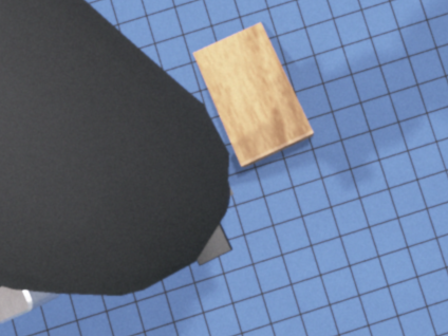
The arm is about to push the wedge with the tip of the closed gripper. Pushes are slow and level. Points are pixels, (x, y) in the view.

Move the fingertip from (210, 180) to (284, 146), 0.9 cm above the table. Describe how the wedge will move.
It slides, and turns counterclockwise by about 35° (seen from above).
